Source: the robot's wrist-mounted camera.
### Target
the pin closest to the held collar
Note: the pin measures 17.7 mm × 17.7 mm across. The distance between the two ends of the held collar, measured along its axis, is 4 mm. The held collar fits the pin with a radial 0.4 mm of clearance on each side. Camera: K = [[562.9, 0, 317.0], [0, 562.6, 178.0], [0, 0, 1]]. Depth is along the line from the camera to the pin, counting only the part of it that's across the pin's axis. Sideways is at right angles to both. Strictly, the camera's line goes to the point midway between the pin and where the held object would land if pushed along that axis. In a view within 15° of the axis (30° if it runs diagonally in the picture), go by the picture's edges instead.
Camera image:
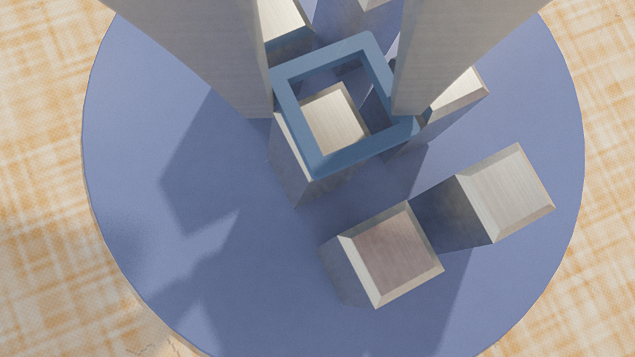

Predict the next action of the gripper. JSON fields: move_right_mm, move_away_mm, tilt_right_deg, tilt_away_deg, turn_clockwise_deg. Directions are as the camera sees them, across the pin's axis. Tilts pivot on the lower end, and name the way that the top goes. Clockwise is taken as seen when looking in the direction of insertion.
{"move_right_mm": -0.6, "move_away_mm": -5.6, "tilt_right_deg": 0, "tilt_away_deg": 0, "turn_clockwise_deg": -2}
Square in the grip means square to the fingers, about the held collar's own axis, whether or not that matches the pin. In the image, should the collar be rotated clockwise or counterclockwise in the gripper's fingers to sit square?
clockwise
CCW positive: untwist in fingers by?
-25°
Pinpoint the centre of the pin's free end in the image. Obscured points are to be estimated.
x=327, y=128
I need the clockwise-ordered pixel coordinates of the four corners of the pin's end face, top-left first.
x=285, y=113, x=339, y=88, x=368, y=142, x=314, y=168
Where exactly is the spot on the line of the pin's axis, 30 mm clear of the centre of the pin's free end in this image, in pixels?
x=352, y=77
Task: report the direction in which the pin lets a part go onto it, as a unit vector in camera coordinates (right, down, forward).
[-0.12, 0.20, 0.97]
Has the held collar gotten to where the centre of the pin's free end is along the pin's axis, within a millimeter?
Yes
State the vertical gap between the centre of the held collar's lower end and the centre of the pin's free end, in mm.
0 mm
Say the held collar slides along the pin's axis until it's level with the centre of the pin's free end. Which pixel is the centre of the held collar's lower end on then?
x=340, y=108
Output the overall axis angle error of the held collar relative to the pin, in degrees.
0°
